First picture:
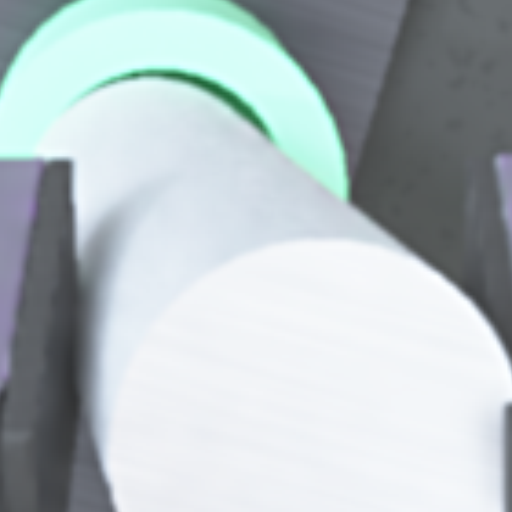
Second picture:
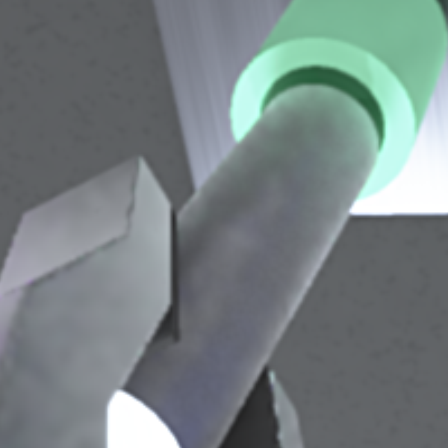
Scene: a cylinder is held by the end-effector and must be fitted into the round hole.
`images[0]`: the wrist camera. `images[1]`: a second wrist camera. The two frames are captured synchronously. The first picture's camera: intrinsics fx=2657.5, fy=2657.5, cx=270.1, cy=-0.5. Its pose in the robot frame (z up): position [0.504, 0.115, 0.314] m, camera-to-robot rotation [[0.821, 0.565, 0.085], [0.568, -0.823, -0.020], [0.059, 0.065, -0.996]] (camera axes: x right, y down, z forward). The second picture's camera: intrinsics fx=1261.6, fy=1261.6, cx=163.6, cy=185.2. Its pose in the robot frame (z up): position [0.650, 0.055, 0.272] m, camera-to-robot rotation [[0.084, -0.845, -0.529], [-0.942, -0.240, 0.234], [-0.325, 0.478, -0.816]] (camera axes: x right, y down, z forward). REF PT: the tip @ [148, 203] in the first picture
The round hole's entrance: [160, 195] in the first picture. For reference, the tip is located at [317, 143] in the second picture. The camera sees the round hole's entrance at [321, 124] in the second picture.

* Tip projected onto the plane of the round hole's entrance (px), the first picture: [147, 195]

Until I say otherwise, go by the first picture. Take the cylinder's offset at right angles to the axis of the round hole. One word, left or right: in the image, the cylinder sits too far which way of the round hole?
left
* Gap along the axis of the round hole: 6.0 mm
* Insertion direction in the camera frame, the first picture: [-0.06, -0.06, 1.00]
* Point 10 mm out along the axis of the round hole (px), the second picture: [309, 147]

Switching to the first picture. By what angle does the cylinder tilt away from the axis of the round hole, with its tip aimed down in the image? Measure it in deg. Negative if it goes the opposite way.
0
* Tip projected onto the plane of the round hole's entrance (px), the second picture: [324, 130]
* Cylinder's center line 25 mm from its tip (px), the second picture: [280, 196]

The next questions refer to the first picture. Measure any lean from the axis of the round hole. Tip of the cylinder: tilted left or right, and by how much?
Left by 5°

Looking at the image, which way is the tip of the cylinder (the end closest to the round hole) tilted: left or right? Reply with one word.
left
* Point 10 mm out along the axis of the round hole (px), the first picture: [162, 209]
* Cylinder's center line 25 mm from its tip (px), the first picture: [174, 241]
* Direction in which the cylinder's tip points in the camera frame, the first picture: [-0.14, -0.06, 0.99]
